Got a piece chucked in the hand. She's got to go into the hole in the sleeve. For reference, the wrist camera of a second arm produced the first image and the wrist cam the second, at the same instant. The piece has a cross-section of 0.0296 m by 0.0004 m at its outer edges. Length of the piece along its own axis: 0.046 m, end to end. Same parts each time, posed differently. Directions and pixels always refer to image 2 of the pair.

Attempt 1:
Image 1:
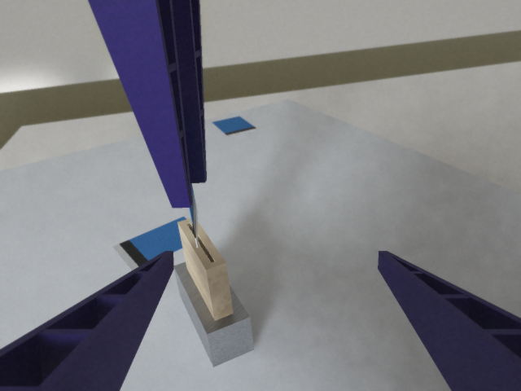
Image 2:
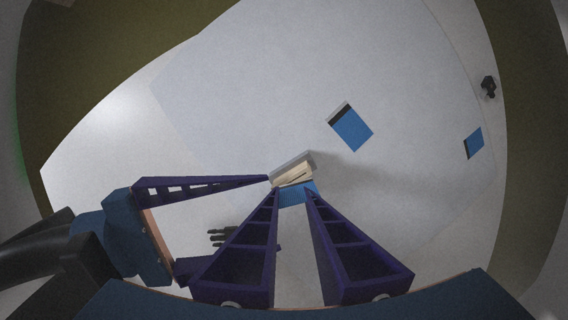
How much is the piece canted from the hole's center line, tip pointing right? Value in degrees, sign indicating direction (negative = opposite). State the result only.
-3.7
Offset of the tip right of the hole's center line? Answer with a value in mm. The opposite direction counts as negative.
2.7
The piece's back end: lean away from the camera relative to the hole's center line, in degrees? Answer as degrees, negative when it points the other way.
-2.6
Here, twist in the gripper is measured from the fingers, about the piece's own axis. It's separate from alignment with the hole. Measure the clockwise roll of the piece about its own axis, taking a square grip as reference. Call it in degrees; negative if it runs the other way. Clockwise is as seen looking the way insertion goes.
-15.4
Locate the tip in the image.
(294, 182)

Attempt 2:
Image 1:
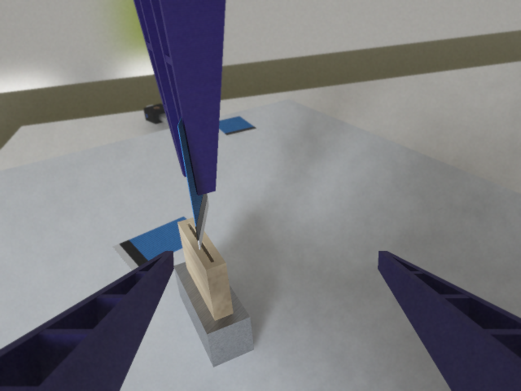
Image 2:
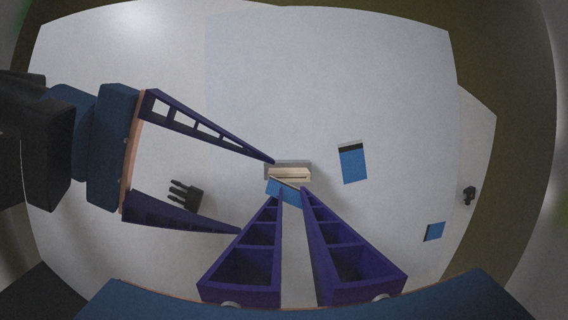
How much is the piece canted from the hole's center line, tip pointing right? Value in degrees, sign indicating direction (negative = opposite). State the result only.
1.5
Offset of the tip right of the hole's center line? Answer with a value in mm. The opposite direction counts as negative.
-2.9
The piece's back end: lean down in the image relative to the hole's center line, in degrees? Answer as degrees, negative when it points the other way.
-0.3
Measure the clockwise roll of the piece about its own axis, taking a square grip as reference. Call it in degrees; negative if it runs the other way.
25.4
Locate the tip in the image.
(286, 182)
